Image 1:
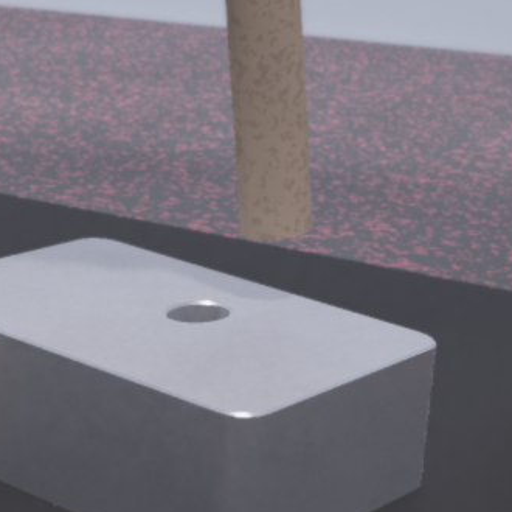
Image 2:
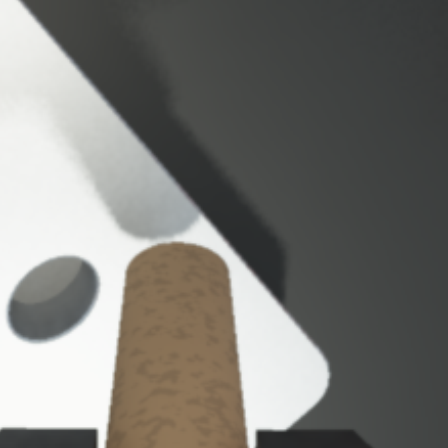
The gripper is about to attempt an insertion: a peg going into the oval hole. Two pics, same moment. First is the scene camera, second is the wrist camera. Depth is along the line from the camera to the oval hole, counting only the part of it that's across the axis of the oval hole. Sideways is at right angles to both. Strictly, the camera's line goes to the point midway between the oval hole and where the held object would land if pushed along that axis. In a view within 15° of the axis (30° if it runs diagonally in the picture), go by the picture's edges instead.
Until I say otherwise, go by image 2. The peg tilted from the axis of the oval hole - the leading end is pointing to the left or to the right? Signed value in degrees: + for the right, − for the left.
13
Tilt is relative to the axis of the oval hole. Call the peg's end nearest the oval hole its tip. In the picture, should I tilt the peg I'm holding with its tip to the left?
Yes
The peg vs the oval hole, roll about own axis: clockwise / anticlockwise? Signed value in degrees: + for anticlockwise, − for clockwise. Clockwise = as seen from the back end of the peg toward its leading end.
-40
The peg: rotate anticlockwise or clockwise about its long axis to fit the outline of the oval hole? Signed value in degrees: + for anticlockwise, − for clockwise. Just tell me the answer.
40
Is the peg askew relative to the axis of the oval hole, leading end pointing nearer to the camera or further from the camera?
nearer
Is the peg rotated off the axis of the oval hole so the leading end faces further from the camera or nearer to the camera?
nearer
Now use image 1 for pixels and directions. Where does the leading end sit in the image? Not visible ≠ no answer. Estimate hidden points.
(276, 228)
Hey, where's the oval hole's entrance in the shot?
(198, 311)
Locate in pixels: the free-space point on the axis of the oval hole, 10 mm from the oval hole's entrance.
(203, 242)
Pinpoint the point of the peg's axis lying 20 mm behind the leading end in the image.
(268, 96)
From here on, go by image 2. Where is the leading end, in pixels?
(177, 275)
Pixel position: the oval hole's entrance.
(53, 299)
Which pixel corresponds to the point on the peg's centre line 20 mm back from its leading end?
(176, 367)
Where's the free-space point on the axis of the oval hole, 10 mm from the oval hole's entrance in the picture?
(60, 325)
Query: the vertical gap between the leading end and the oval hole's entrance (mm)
11
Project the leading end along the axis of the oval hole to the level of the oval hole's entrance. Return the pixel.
(159, 252)
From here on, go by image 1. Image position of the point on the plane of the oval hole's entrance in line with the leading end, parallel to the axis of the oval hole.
(270, 302)
